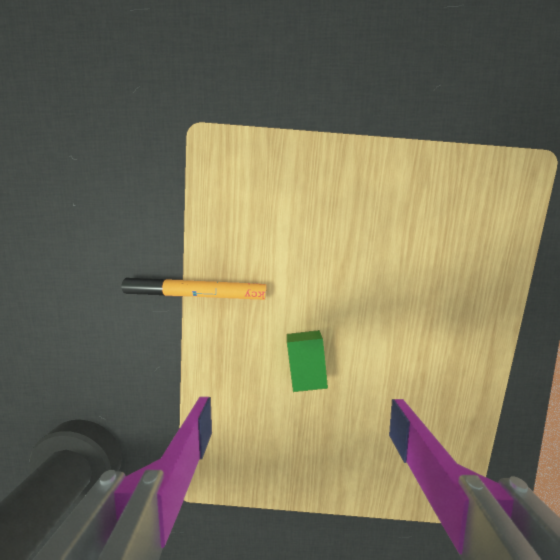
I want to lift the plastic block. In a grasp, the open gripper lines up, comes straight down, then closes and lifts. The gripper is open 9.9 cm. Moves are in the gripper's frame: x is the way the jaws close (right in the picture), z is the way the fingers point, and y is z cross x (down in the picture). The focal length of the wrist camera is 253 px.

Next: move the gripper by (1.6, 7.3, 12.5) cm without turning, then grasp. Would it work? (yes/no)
no

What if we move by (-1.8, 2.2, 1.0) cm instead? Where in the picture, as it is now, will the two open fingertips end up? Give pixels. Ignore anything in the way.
(187, 436) and (350, 439)

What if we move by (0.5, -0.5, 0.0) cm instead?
(219, 406) and (399, 408)
